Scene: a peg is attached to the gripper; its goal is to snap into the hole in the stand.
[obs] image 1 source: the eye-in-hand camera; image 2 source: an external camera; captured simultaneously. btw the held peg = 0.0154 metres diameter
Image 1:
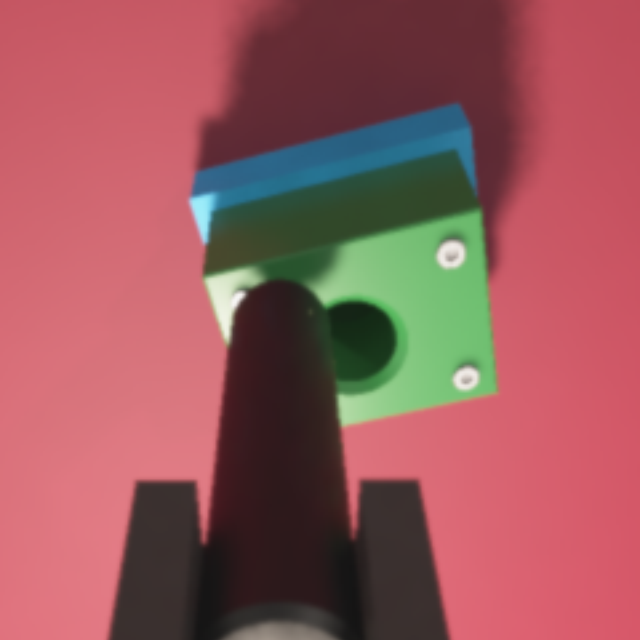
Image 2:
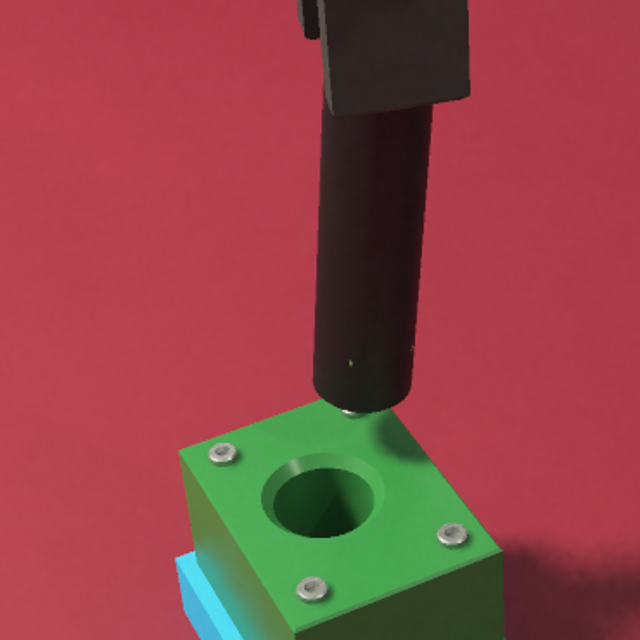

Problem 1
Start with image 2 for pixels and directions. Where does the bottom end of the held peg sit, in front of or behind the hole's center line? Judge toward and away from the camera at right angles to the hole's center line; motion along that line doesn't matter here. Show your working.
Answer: Image 2: leading end at [361, 386], hole at [323, 494]
Image 1: leading end at [280, 326], hole at [352, 347]
Let g be the gap along the axis, d the offset away from image 2's camera, and s the offset to the right in image 2
s ≈ 7.4 mm
In image 2 it looks 16.0 mm out along the axis: 0.73 g + 0.68 d - 0.01 s = 16.0
In image 1 it looks -10.7 mm across the axis (right is positive): -0.95 d + 0.3 s = -10.7
Solving: g = 9.4 mm, d = 13.6 mm
Answer: behind
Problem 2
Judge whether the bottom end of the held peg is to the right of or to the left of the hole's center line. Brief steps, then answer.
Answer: Leading end at [361, 386], hole at [323, 494]
Gap along the axis ≈ 9.4 mm
Pushed straight in, it lands at [365, 431]
Its miss has a component of 47.5 px to the right
Scale that way ≈ 6.42 px/mm
Offset = 47.5 / 6.42 = 7.4 mm
Answer: right
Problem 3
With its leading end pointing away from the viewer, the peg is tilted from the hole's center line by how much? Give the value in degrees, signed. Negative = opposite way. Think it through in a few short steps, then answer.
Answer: If it were straight, the peg would be seen about 50° from end-on
It's seen about 51° from end-on
Its back end leans 51 - 50 = 1° away from the viewer, so its leading end points toward the viewer
Answer: -1
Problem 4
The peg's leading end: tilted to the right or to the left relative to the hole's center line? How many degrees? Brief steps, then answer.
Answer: Leading end at [361, 386]
30 mm back along its center line: [370, 225]
If it were straight, that would be at [349, 229]
The difference has a component of 21.7 px to the right
At about 6.88 px/mm, that's 21.7 / 6.88 = 3.2 mm
Its back end leans asin(3.2 / 30) = 6° that way, so its leading end points to the left
Answer: left, 6°
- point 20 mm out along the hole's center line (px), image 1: [361, 414]
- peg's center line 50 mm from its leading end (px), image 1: [279, 508]
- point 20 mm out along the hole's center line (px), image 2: [313, 395]
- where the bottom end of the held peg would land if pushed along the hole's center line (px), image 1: [279, 297]
